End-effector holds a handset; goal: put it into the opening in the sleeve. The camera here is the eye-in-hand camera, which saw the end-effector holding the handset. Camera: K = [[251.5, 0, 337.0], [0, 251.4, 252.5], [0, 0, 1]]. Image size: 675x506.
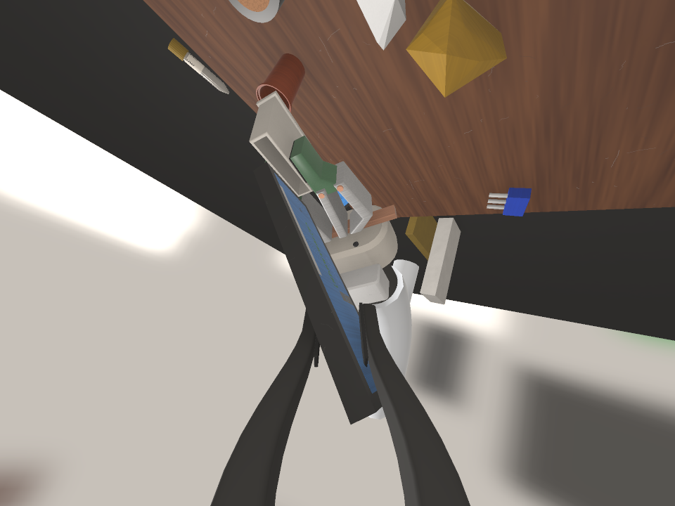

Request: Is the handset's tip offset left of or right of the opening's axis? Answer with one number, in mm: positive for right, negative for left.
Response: 0.9

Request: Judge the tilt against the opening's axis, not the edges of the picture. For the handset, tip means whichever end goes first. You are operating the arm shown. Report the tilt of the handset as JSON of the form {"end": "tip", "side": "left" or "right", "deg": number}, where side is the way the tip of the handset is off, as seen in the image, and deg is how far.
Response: {"end": "tip", "side": "left", "deg": 22}

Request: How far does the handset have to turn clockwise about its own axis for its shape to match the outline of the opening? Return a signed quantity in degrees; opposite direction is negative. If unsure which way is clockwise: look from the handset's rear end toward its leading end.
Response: -4

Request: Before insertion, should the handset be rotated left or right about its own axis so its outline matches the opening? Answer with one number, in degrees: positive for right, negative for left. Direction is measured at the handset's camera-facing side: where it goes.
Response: -4

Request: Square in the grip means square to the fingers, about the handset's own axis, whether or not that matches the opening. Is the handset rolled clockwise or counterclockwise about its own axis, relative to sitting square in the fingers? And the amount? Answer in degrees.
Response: Counterclockwise, 23°

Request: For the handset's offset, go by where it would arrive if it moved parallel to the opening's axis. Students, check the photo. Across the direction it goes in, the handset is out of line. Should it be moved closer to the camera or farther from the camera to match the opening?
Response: Closer

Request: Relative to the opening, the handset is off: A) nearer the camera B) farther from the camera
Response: B

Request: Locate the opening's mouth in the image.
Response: [284, 169]

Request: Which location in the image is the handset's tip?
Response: [282, 190]

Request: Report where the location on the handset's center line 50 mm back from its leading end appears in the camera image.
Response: [310, 250]

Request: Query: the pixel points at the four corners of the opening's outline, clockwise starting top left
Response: [253, 142], [266, 135], [310, 190], [298, 195]

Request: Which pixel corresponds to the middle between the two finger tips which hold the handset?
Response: [340, 306]

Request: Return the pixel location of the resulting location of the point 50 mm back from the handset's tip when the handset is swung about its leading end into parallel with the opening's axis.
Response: [273, 256]

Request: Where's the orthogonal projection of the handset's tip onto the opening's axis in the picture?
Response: [281, 187]

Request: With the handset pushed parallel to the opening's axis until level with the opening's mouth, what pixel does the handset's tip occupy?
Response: [285, 172]
